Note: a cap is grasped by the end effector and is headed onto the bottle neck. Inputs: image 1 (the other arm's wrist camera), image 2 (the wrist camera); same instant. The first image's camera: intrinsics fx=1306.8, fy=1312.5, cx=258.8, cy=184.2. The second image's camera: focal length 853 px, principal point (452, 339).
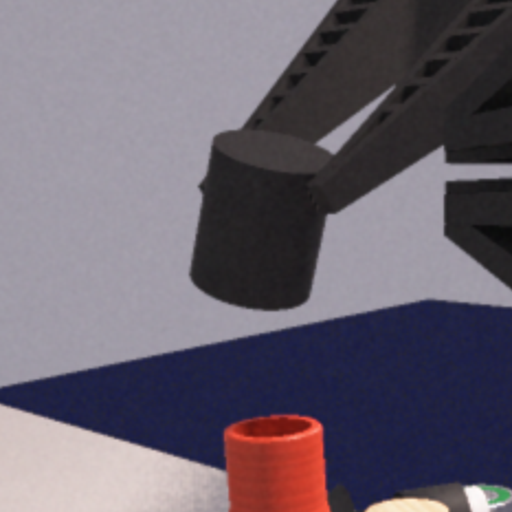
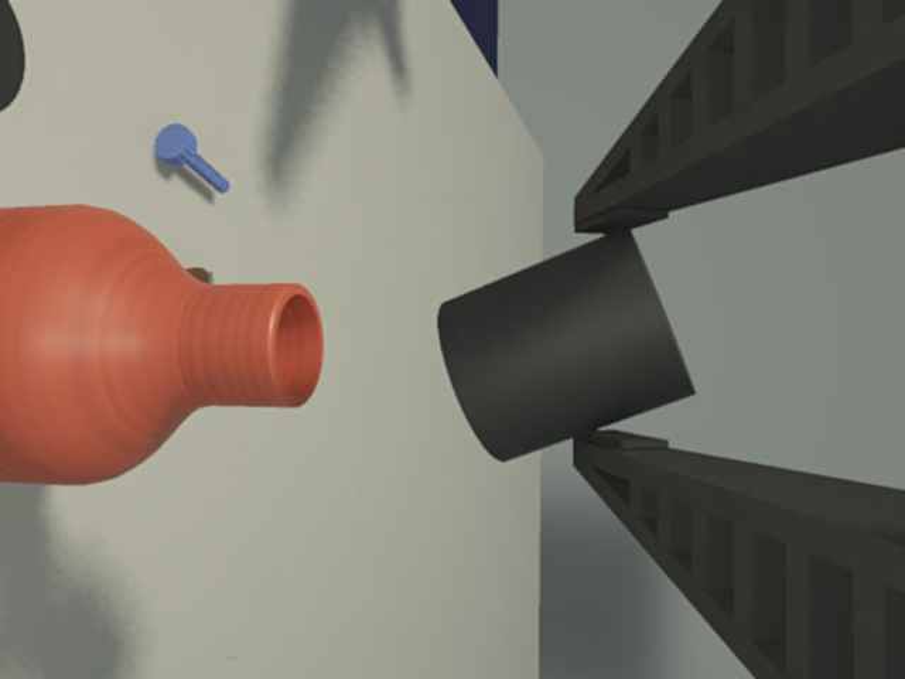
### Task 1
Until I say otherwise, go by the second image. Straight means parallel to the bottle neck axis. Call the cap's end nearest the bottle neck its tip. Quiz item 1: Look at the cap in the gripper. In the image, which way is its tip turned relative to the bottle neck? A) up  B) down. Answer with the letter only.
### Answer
B
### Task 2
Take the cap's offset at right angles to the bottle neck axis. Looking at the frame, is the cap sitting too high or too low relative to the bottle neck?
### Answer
Too low
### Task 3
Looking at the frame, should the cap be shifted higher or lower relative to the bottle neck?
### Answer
Higher
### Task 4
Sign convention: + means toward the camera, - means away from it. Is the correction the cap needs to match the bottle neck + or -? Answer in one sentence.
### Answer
The correction is -.
